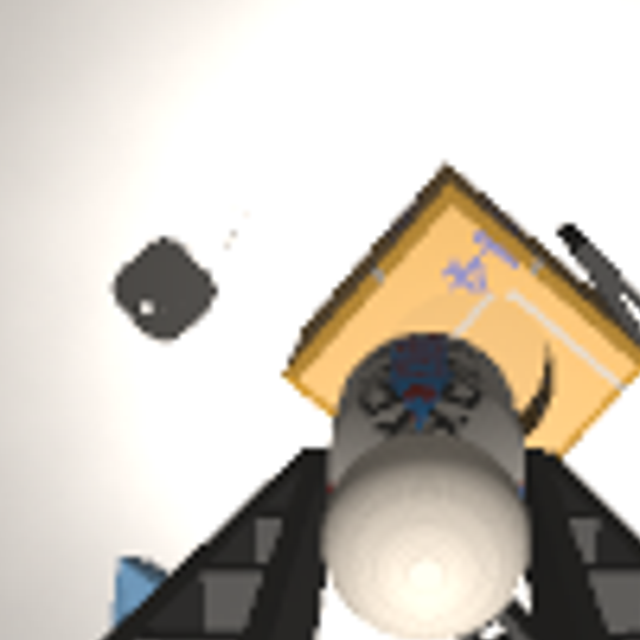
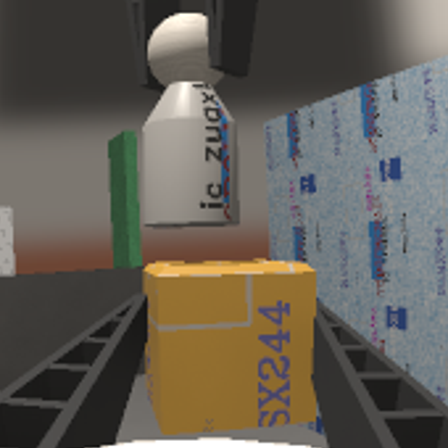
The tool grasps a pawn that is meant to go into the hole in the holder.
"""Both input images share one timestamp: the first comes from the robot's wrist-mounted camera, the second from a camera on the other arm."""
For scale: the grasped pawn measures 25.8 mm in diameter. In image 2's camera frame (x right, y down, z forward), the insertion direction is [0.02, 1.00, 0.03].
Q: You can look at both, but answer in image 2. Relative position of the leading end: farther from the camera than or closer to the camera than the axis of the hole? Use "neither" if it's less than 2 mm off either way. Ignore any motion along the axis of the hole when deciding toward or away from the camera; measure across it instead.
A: neither
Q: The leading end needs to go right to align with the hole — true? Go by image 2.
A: Yes
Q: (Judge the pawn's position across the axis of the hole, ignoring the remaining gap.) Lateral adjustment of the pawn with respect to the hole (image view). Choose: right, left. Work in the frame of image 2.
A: Right
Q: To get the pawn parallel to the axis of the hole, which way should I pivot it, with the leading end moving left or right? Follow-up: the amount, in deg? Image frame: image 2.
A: 0 degrees
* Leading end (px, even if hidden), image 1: [426, 419]
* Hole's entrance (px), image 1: [466, 377]
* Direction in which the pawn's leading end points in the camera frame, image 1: [0.03, -0.24, 0.97]
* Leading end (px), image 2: [191, 225]
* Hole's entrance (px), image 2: [218, 263]
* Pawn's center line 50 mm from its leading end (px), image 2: [188, 47]
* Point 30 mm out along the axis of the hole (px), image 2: [216, 151]
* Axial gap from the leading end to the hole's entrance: 10.2 mm
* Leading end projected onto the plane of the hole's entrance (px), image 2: [192, 263]
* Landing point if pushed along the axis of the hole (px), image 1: [426, 401]
